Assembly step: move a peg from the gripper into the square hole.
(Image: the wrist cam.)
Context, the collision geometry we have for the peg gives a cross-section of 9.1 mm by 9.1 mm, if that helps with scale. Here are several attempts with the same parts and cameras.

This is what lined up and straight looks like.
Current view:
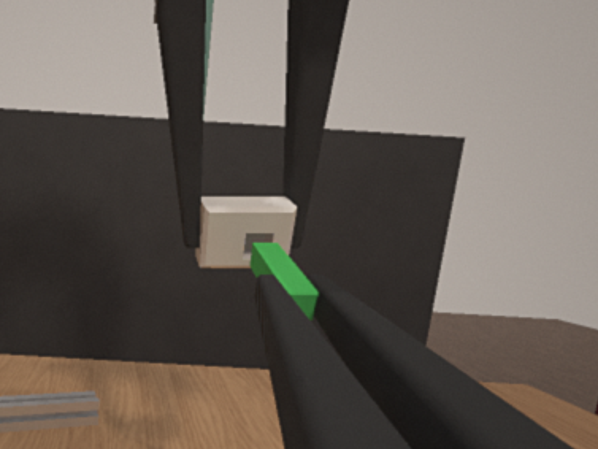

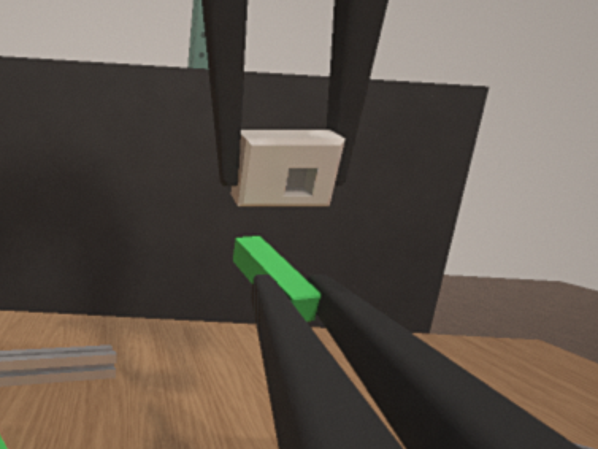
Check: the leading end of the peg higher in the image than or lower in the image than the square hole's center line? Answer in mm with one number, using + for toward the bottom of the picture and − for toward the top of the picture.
20.7

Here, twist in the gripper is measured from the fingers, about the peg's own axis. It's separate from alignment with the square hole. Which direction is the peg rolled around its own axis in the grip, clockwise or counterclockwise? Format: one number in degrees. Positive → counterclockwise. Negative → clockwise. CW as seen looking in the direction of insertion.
0

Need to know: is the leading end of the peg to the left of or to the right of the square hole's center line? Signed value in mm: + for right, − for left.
-19.9

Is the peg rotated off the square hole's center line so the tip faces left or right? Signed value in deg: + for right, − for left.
-11

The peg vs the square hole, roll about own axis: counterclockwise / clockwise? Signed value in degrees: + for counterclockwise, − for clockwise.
0

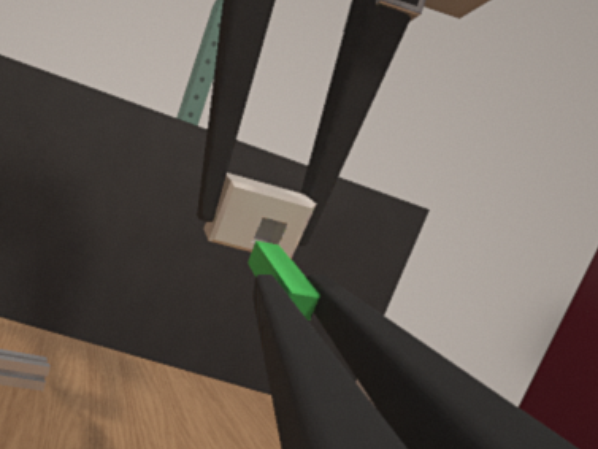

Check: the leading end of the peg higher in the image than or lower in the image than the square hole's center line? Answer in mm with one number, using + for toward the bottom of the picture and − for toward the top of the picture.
4.0

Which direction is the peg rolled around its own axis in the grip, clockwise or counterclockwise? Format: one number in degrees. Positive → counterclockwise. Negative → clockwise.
-11

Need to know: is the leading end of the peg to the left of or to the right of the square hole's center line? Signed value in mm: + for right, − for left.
-5.1

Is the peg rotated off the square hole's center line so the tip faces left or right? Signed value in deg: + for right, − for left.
0

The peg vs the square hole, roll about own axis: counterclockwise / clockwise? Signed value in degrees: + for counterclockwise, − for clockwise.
4

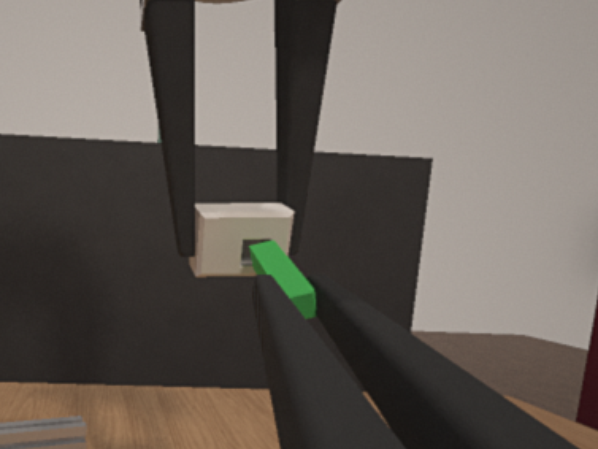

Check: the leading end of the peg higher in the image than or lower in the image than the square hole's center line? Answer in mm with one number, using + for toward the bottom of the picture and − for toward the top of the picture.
0.1

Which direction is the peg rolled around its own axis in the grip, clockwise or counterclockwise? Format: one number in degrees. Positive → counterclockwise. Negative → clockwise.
15

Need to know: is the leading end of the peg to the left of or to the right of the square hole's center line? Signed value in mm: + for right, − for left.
2.6

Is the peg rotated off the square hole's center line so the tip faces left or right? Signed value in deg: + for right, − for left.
3

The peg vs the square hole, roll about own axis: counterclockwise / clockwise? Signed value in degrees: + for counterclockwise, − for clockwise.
15

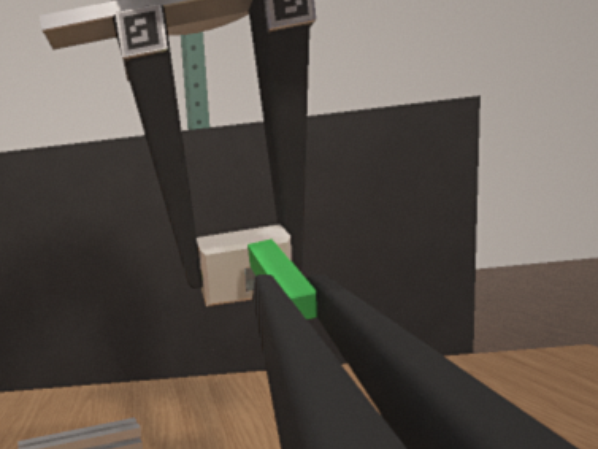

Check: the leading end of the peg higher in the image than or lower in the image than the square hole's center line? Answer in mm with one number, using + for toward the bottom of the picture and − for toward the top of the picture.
-13.5

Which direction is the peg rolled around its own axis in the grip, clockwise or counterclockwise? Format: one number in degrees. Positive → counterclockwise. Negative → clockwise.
13

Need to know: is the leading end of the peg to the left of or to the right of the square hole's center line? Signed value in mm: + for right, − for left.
-2.8

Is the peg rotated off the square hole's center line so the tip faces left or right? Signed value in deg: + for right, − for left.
-2

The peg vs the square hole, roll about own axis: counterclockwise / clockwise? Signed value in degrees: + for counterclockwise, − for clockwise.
4

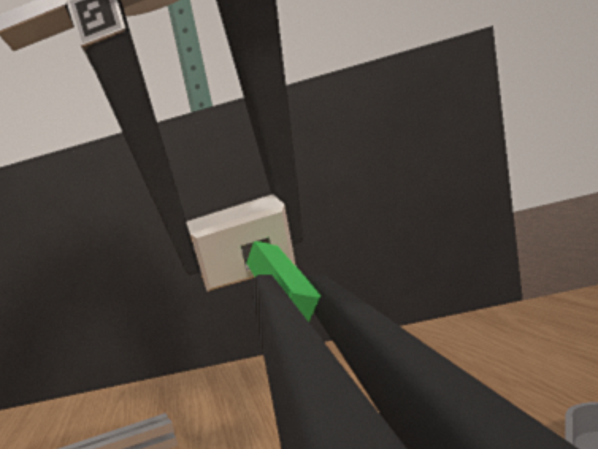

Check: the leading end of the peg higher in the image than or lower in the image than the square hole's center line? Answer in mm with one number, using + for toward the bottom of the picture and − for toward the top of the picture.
-0.3

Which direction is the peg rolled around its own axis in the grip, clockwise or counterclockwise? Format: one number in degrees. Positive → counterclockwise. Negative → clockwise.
-12

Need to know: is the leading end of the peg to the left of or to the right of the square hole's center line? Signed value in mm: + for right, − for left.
1.4

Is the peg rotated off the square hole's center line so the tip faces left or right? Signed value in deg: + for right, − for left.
-1

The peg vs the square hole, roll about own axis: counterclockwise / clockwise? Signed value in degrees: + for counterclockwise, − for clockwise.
-30

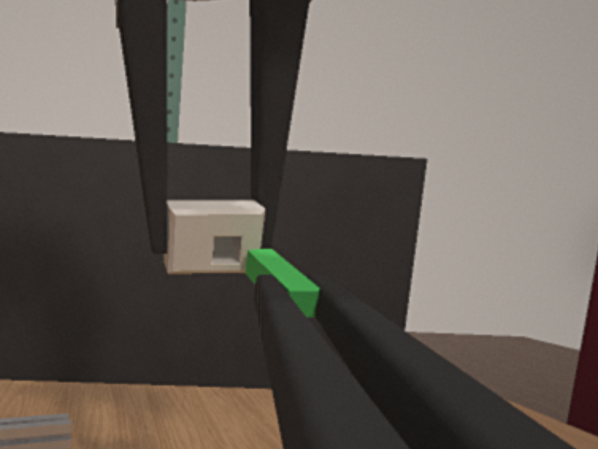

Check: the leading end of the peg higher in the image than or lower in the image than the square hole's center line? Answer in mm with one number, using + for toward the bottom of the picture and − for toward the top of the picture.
3.8

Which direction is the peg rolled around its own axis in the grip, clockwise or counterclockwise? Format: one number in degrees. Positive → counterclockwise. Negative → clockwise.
0

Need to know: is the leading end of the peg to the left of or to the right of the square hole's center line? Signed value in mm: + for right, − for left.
11.5

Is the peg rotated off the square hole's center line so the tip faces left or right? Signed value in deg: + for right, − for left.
0

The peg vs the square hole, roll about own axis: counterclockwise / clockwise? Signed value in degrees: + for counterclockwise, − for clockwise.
0

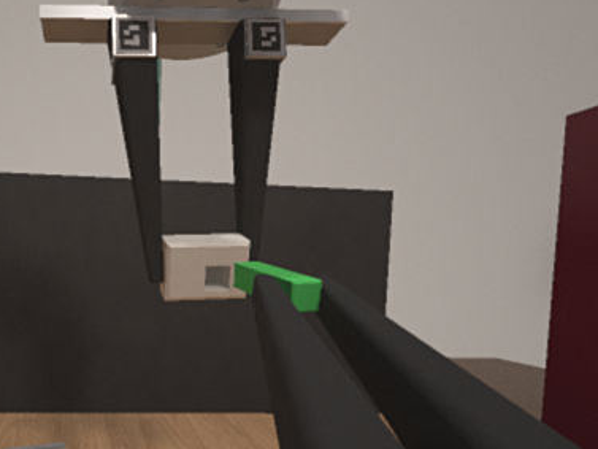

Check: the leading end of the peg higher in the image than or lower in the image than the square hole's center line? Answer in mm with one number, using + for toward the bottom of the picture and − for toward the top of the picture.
-6.8

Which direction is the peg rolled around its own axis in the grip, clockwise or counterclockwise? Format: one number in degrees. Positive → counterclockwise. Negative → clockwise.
1

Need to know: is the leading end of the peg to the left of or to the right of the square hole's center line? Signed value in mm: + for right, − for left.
5.3

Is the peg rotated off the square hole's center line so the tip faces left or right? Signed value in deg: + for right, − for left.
-5

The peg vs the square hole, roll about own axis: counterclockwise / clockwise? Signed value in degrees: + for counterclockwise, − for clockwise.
0
